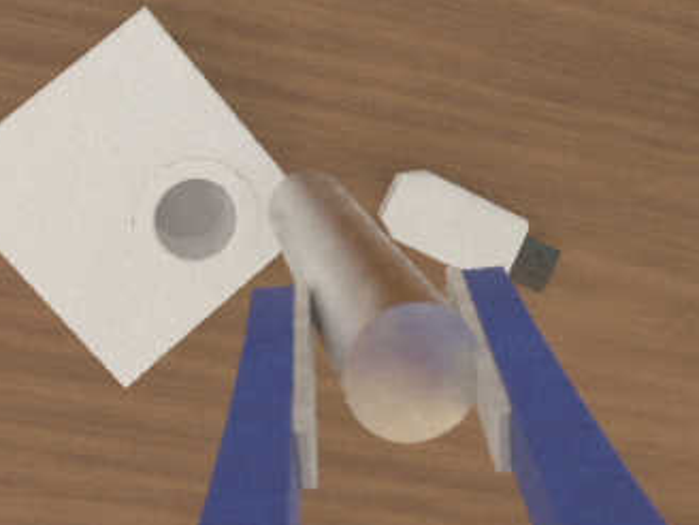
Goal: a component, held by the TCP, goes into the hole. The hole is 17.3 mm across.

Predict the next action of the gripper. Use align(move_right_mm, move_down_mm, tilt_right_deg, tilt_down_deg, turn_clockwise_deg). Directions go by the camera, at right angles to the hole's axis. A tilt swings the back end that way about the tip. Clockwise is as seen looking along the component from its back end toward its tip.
align(-21.6, 3.1, 4, -3, 0)
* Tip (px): [308, 210]
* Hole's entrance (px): [196, 220]
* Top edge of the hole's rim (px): [196, 179]
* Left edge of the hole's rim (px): [154, 222]
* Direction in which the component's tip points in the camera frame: [-0.15, -0.10, 0.98]
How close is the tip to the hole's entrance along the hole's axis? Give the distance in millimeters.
Hard to tell when looking along the axis: probably 0 to 18 mm. A side view would help.
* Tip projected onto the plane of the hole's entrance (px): [297, 201]
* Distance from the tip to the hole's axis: 21.8 mm
